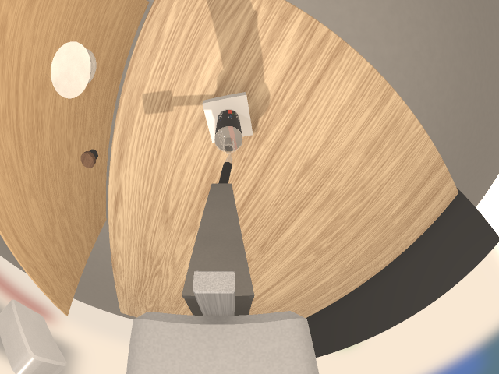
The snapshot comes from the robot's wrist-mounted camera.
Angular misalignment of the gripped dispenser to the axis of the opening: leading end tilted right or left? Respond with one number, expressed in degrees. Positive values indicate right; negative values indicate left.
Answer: 9
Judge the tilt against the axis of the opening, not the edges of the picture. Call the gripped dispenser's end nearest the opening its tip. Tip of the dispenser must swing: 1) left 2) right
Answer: 1
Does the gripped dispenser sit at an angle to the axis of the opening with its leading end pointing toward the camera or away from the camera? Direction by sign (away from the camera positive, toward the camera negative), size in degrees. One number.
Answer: -7
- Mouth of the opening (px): (228, 149)
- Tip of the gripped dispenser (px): (230, 154)
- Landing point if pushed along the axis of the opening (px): (230, 149)
